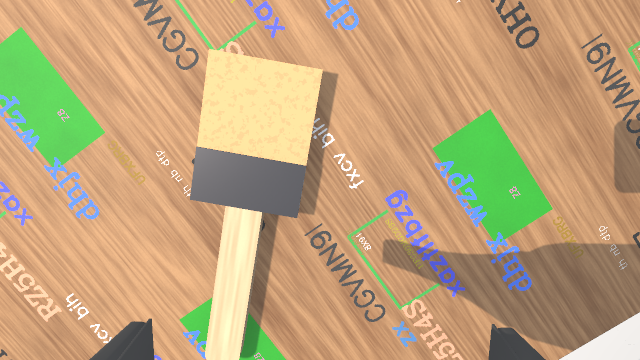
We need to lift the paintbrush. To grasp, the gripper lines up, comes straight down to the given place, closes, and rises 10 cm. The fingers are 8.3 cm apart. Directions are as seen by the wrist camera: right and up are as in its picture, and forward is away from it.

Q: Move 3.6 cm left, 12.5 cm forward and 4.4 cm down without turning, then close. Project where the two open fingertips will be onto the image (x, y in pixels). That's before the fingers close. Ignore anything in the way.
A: (173, 338) and (330, 341)

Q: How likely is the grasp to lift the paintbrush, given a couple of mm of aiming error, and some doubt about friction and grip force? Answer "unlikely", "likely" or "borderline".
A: likely
